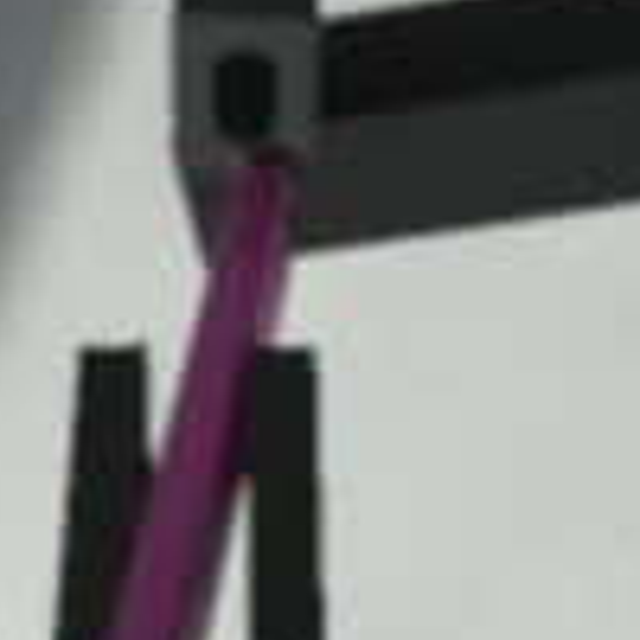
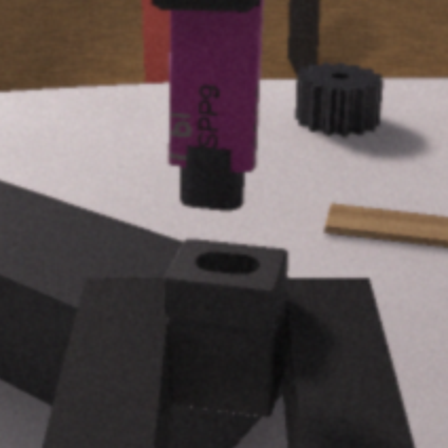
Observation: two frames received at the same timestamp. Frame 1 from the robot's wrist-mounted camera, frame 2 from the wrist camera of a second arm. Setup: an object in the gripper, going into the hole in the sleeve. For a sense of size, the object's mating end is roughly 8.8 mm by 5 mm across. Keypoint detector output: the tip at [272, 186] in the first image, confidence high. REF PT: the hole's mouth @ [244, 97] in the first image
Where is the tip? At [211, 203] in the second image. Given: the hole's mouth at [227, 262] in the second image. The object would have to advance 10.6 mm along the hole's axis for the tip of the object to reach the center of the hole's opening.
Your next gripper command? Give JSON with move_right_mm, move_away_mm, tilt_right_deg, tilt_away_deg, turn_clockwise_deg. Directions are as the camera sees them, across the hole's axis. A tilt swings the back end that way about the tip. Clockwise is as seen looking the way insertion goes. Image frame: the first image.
{"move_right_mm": -2.3, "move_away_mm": -1.5, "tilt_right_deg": 8, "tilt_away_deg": 1, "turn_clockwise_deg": 1}

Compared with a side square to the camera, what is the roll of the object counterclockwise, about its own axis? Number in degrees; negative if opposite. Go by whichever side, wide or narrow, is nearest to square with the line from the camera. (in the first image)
11

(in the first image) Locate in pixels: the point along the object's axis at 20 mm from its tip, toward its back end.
[235, 339]

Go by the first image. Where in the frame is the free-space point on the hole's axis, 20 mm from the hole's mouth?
[241, 240]

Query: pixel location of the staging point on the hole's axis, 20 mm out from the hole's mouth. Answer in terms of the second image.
[225, 133]

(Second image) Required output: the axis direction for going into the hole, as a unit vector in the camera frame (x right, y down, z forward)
[0.00, 0.84, 0.54]

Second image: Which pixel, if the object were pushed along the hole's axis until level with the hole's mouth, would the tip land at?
[212, 270]

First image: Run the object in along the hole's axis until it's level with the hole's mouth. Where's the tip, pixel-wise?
[273, 113]

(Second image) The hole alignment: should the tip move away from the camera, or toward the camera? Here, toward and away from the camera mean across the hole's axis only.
Away
